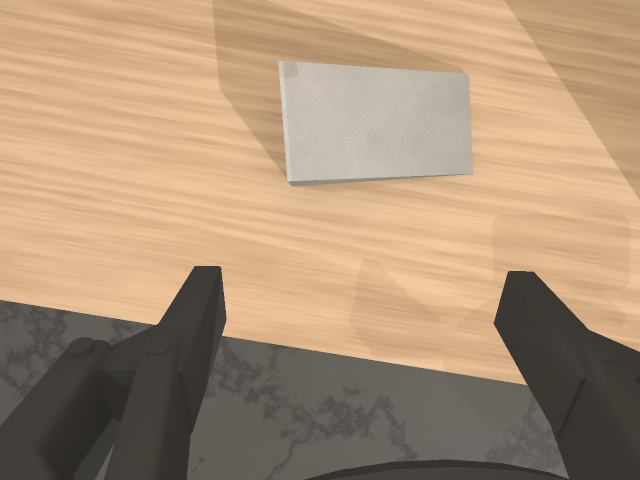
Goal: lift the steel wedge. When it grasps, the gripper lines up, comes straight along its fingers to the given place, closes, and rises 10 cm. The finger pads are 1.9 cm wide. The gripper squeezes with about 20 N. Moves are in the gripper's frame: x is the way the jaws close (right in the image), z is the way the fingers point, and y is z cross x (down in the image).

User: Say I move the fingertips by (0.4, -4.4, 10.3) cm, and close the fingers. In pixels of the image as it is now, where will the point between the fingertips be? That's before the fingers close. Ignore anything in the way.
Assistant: (357, 78)

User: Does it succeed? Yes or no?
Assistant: No

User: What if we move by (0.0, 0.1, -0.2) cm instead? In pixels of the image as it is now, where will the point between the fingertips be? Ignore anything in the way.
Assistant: (363, 303)

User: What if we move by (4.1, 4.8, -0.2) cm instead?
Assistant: (474, 418)
